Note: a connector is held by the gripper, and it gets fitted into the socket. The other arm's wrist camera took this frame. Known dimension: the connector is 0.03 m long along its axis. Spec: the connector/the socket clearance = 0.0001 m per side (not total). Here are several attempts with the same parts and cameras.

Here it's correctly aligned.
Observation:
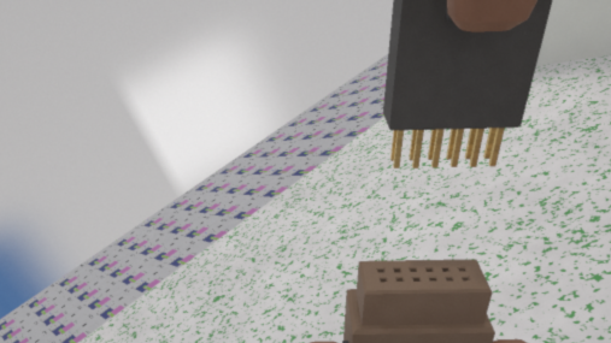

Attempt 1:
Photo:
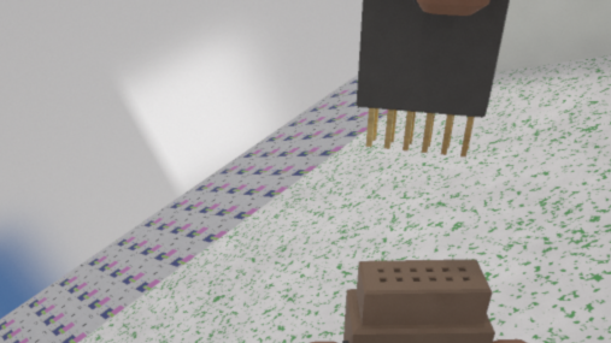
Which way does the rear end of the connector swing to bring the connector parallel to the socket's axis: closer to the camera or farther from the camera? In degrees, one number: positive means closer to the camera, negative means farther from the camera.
2
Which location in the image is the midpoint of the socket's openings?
(423,274)
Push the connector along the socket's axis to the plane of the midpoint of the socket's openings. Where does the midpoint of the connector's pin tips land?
(400,266)

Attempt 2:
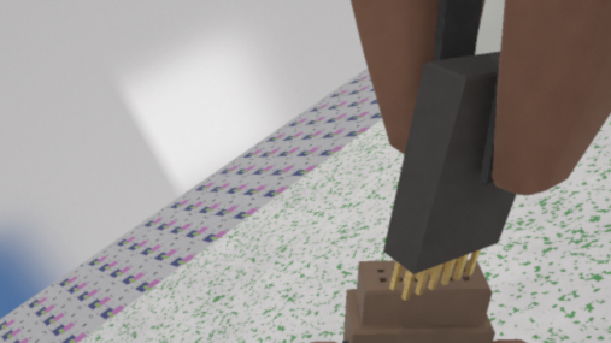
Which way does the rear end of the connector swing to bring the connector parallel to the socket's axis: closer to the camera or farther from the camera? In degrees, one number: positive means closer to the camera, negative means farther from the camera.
0
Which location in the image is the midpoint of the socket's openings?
(423,274)
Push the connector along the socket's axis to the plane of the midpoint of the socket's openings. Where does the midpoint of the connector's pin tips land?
(429,295)

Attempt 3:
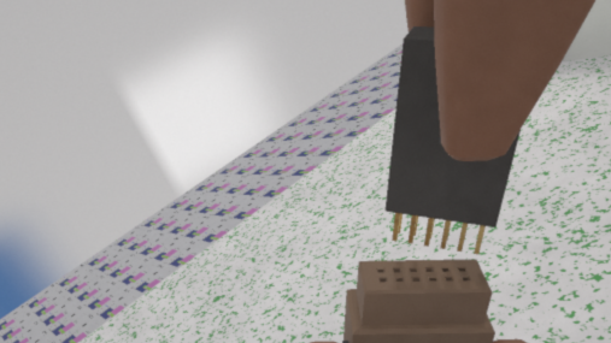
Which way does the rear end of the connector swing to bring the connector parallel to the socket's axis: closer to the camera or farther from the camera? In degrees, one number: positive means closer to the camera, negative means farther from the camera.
0
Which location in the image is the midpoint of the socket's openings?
(423,274)
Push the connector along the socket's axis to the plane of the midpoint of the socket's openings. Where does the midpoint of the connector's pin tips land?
(433,257)

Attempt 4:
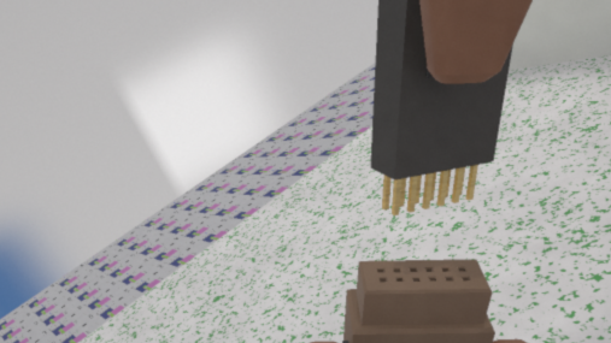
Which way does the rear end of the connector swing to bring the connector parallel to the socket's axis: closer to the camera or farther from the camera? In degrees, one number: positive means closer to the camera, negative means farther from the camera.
7
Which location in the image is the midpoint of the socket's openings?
(423,274)
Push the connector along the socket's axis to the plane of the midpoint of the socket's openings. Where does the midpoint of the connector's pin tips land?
(417,268)

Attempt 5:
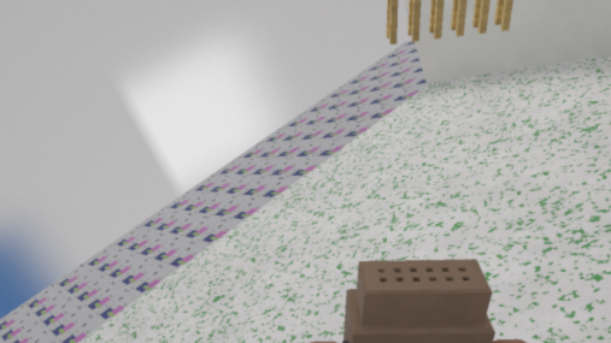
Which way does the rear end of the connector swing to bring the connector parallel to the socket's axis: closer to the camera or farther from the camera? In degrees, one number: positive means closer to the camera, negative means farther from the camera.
-4
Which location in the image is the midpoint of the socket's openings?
(423,274)
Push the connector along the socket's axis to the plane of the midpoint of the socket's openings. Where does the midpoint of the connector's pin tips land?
(409,273)

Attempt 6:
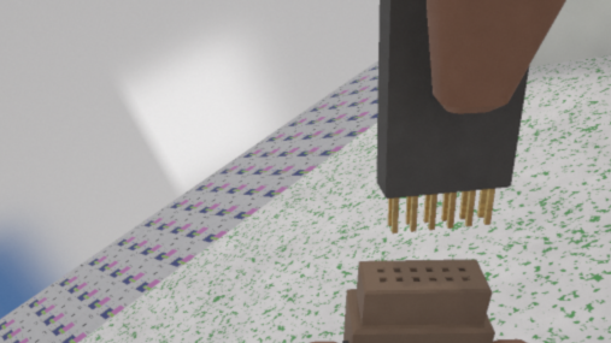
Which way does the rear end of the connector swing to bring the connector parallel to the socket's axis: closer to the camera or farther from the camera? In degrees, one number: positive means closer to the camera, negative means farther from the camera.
5
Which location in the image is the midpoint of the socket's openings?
(423,274)
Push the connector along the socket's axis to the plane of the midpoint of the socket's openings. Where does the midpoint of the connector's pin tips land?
(426,286)

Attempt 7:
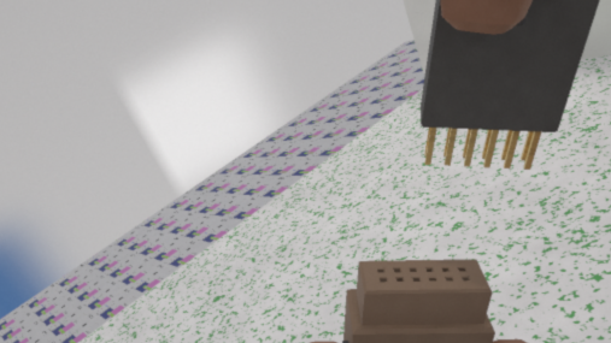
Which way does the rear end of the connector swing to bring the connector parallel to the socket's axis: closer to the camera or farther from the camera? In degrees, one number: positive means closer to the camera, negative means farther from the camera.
-3
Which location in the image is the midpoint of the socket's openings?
(423,274)
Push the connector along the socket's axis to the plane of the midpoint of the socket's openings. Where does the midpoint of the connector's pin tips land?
(452,274)
